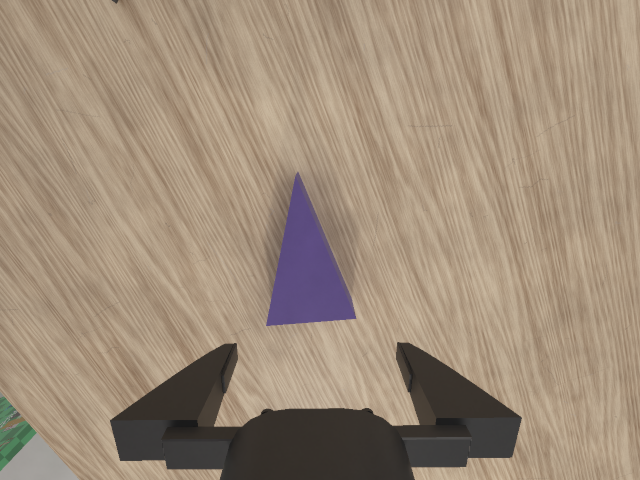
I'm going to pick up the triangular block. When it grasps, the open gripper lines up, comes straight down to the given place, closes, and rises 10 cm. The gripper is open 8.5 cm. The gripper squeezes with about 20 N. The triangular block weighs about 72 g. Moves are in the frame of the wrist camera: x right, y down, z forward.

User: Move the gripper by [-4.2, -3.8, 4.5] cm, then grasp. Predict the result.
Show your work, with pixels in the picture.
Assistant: Open fingertips: [192, 270] and [318, 270]
Their height above the table: 1.2 cm
Way in: a finger hits the triangular block at [320, 272].
Answer: A finger hits the triangular block on the way in.

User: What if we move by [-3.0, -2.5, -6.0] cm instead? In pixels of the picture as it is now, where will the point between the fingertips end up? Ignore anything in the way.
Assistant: [227, 338]

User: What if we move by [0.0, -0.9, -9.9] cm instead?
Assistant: [313, 463]

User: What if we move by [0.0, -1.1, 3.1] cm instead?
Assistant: [317, 315]

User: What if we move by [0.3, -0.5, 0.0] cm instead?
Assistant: [322, 340]
